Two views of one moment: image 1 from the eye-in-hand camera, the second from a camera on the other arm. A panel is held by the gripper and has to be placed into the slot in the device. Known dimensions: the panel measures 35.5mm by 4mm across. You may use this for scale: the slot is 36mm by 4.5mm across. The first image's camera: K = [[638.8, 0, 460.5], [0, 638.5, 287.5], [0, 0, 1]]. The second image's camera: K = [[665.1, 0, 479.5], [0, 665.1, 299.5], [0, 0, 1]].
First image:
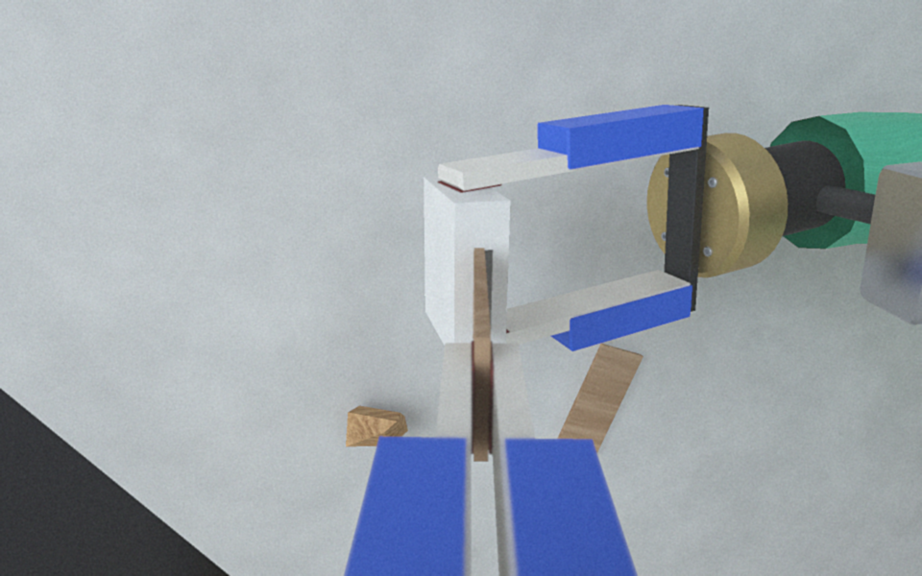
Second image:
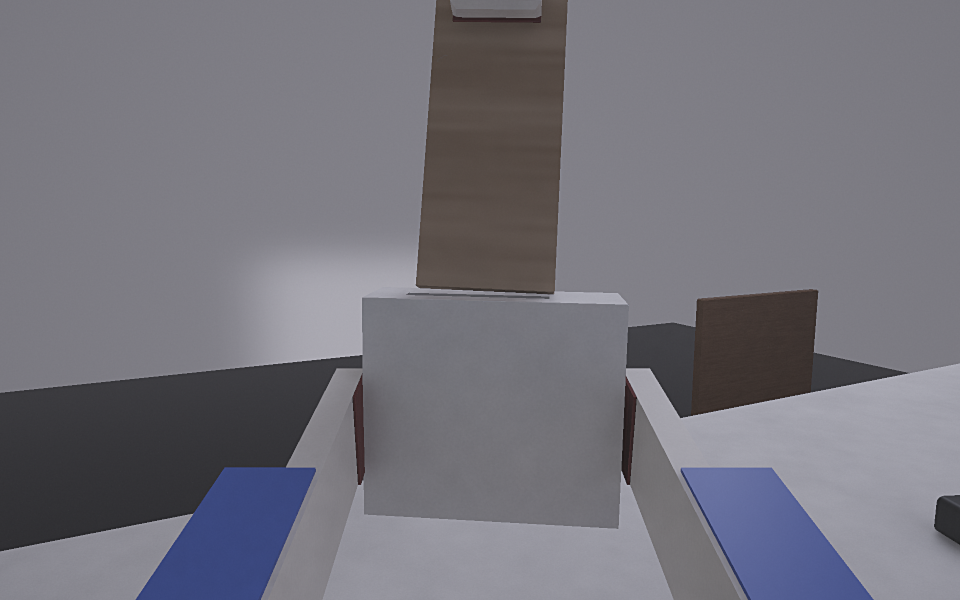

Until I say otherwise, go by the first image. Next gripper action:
Swing the panel's tail end 15 deg right, pivoting on its tip. Move the panel 3.5 mm right and 1.6 mm down in the image. Then push it straight in.
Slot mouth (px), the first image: [486, 294]
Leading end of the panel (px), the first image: [478, 292]
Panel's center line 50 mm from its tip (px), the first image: [480, 344]
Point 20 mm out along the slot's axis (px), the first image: [502, 313]
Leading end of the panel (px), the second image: [485, 290]
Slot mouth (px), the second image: [477, 295]
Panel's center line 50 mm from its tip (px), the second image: [495, 104]
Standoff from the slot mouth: 1.0 mm
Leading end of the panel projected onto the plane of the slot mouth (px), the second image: [485, 294]
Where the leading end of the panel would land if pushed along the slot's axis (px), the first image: [477, 291]
